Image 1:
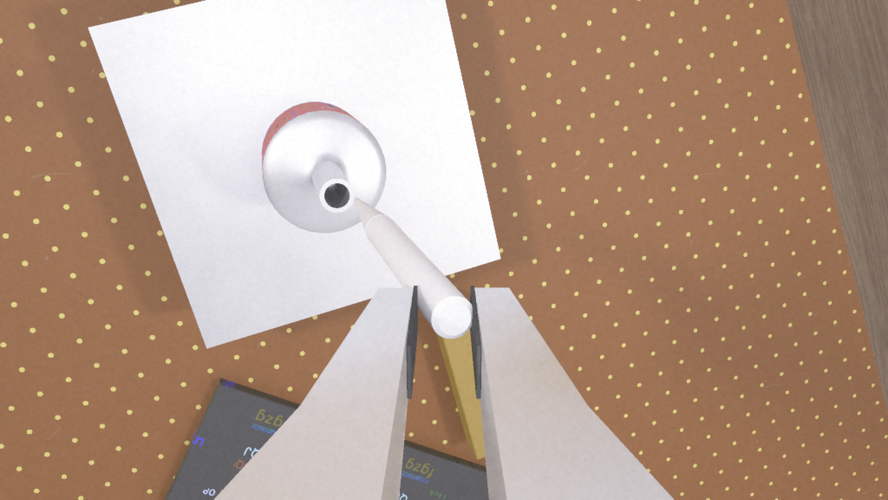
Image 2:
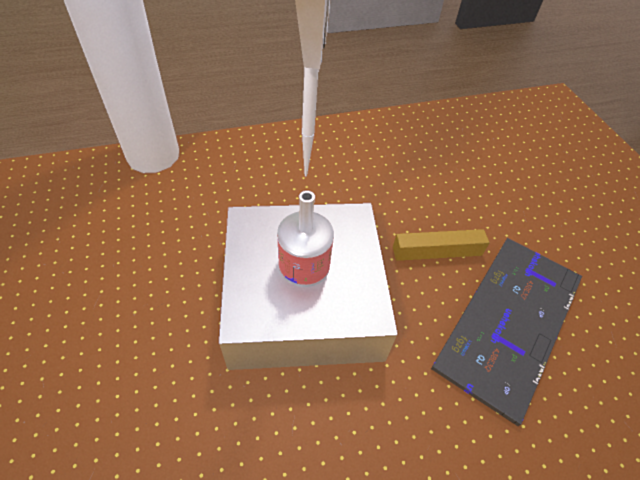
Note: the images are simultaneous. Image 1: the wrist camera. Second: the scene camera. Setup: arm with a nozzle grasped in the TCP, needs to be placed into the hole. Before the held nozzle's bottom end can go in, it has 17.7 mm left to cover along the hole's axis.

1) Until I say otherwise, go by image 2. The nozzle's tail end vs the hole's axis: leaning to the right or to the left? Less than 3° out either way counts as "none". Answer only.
none
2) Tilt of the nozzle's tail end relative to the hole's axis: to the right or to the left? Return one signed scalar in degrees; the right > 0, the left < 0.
1
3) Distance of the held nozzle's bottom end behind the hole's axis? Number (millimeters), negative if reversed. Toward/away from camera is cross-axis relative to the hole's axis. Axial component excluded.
4
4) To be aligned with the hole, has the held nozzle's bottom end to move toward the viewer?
Yes
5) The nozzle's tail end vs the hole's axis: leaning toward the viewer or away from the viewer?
Away
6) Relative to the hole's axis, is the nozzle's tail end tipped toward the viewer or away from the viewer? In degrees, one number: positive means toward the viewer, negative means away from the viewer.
-2
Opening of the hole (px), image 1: (337, 195)
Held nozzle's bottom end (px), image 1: (356, 199)
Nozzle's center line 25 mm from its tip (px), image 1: (371, 218)
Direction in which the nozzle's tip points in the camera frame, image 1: [-0.28, -0.27, 0.92]
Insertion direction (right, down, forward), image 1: [-0.24, -0.26, 0.93]
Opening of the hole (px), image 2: (307, 196)
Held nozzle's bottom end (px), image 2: (305, 175)
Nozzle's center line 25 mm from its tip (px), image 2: (307, 148)
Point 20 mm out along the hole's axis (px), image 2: (307, 177)
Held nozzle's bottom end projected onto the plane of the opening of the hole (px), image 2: (305, 192)
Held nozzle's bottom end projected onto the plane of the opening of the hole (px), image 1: (349, 189)
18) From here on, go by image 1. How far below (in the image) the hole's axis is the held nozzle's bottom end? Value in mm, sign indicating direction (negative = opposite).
-2
